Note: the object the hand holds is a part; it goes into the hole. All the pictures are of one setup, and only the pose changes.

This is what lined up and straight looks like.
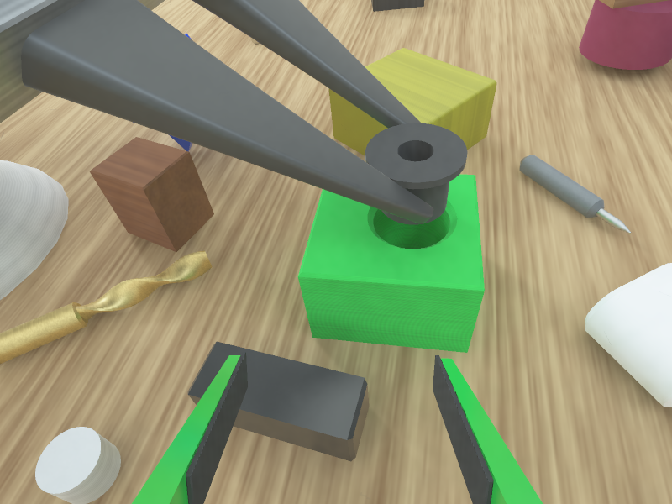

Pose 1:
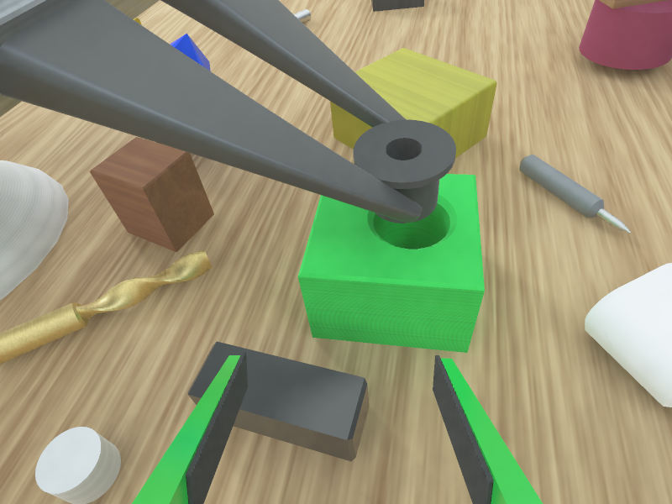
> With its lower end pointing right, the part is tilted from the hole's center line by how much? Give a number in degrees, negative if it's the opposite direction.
+1

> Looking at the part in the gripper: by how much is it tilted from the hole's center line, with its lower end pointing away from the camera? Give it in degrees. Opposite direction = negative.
+2

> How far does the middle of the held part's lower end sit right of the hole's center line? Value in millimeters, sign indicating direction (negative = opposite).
-2.6

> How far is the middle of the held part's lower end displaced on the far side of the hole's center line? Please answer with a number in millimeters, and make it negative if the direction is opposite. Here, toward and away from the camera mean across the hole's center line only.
-0.7

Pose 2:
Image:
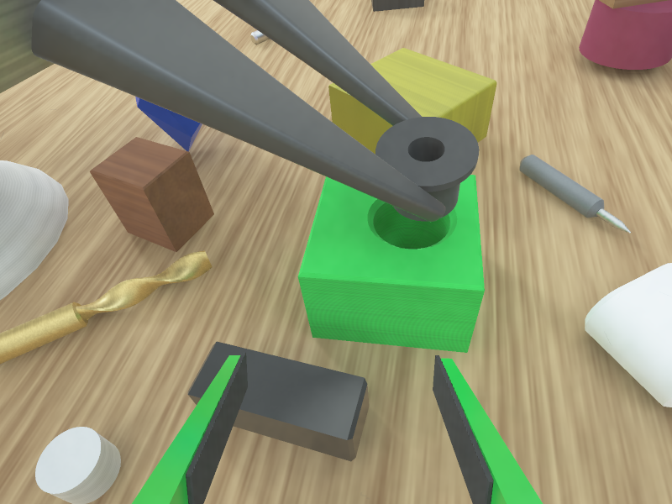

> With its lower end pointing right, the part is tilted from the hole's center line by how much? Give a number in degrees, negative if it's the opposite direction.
+1

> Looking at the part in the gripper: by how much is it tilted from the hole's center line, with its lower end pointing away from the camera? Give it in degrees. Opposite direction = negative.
+7

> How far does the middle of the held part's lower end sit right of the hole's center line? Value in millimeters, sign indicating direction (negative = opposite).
+3.0

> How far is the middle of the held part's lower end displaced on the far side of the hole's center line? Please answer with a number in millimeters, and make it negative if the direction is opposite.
+1.8

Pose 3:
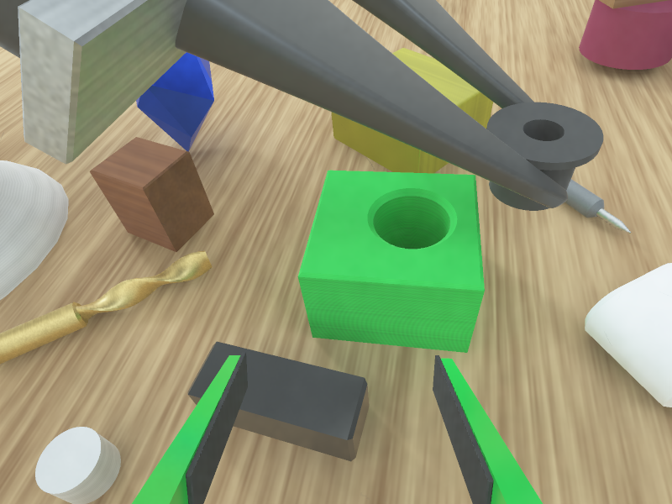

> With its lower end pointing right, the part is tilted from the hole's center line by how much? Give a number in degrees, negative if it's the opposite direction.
0

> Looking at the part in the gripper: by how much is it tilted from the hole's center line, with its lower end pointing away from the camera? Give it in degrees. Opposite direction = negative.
0

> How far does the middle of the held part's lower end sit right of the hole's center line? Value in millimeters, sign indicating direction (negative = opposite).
+28.8

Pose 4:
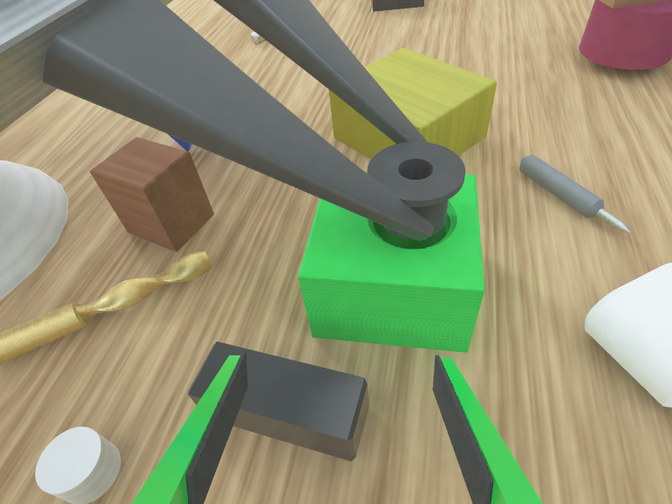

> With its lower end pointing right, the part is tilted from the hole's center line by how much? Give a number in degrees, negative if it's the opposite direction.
0

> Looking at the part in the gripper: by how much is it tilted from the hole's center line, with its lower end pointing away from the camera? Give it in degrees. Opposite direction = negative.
0

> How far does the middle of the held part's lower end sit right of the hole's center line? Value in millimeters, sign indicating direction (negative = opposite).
+0.4

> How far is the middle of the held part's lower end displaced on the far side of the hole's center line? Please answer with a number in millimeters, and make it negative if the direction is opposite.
-0.1

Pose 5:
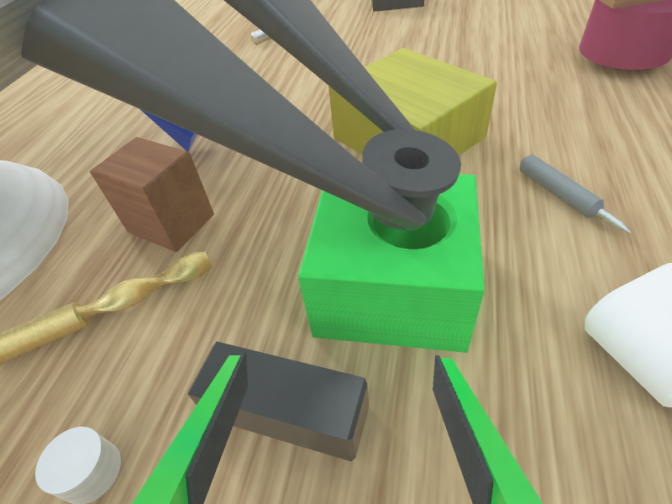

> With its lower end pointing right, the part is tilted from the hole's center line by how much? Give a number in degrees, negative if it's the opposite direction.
-8

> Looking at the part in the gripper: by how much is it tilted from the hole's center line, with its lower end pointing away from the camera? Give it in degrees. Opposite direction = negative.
+1

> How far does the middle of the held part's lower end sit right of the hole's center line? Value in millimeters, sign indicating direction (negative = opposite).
-3.2

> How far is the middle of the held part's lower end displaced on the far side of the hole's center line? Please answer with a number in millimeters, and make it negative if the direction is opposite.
+0.5

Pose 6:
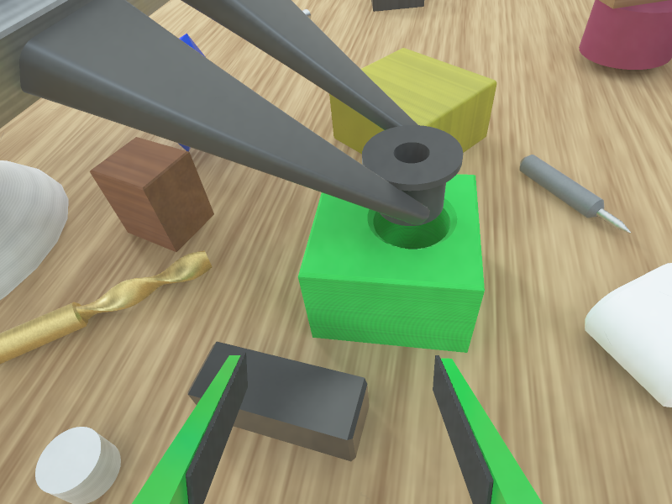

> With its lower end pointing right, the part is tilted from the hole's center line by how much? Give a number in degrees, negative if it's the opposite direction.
0

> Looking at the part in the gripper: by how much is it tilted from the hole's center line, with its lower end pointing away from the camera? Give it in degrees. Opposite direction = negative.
0

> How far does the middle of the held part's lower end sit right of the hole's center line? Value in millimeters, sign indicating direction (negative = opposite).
-0.8

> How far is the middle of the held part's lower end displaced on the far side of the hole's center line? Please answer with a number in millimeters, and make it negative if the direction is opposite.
+0.1

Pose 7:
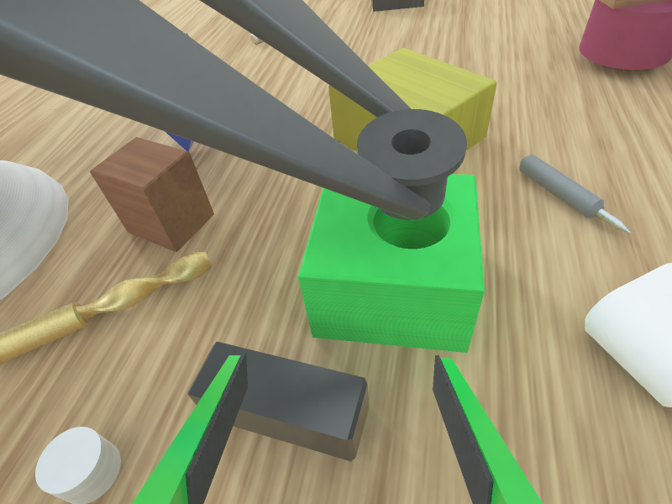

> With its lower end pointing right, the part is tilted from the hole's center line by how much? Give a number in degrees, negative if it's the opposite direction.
0

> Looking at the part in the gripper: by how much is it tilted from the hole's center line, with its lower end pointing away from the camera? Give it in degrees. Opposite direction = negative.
+5

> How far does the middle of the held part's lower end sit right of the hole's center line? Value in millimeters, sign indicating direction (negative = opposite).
-1.1

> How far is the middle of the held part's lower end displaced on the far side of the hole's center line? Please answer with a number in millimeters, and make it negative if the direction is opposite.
-4.2
